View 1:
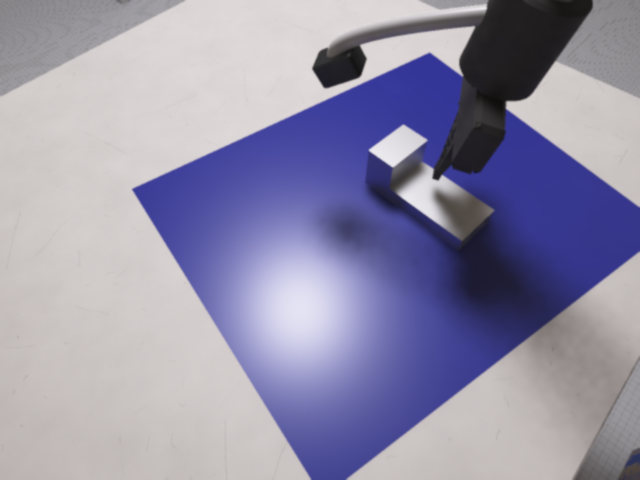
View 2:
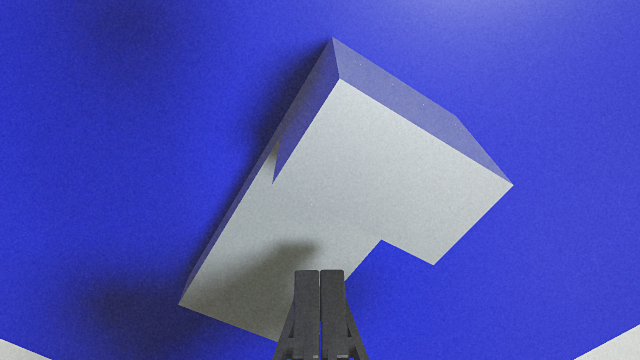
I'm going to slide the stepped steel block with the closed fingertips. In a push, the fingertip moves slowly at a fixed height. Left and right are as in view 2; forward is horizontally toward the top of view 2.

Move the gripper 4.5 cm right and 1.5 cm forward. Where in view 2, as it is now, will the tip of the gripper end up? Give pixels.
(456, 240)

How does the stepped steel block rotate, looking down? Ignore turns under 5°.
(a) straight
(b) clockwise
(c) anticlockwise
a
